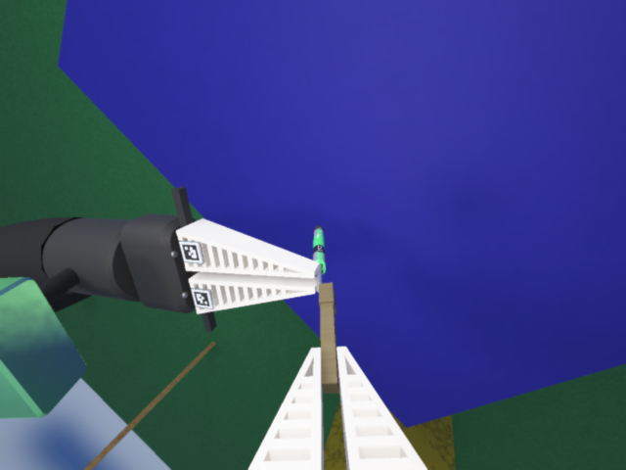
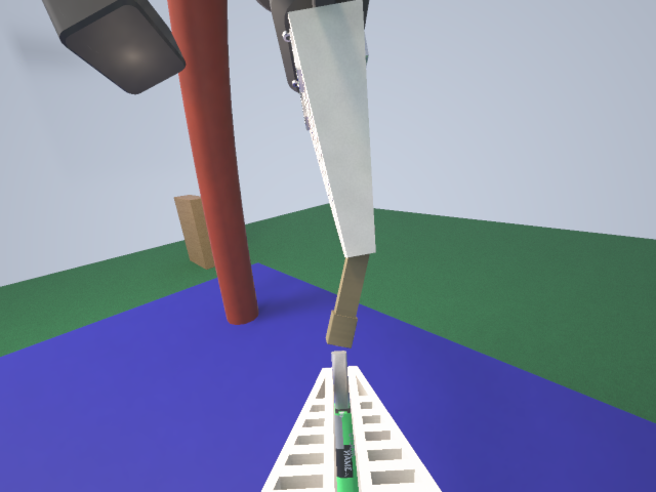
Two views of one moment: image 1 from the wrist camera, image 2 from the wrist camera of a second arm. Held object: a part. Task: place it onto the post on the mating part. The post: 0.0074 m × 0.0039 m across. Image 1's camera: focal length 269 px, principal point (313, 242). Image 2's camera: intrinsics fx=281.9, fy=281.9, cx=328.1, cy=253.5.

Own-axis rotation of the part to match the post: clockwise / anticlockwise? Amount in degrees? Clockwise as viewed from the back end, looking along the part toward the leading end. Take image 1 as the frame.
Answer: 6 degrees clockwise
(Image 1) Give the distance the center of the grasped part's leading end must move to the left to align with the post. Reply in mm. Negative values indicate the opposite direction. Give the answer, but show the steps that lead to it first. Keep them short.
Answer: Leading end at (326, 289), post at (319, 287)
Gap along the axis ≈ 2.8 mm
Pushed straight on, it lands at (326, 287)
Its miss has a component of 7.6 px to the right
Scale that way ≈ 1.55 px/mm
Offset = 7.6 / 1.55 = 4.9 mm
So: +4.9
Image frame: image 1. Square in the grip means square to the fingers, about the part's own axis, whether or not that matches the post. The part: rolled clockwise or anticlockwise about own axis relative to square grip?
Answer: Anticlockwise
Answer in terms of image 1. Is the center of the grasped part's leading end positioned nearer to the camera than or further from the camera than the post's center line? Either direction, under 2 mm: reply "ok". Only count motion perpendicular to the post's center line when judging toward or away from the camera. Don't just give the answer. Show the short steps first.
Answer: Image 1: leading end at (326, 289), post at (319, 287)
Image 2: leading end at (338, 343), post at (338, 352)
Let g be the gap along the axis, d the offset away from image 1's camera, and s the offset to the right in image 1
s ≈ 4.9 mm
In image 1 it looks 1.3 mm out along the axis: 0.52 g + 0.85 d - 0.02 s = 1.3
In image 2 it looks 4.3 mm out along the axis: 0.94 g + 0.33 s = 4.3
Solving: g = 2.9 mm, d = -0.1 mm
So: ok
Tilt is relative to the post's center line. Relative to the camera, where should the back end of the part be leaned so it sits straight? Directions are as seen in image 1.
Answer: Toward the camera
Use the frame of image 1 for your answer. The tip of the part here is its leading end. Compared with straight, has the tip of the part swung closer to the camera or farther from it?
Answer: closer
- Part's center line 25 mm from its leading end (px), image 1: (328, 323)
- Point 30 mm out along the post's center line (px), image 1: (319, 316)
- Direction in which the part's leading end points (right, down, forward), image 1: [0.01, -0.62, 0.79]
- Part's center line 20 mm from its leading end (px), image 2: (346, 304)
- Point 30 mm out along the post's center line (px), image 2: (334, 290)
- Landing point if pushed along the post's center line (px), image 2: (338, 348)
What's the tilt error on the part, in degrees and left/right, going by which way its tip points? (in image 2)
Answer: 16° left
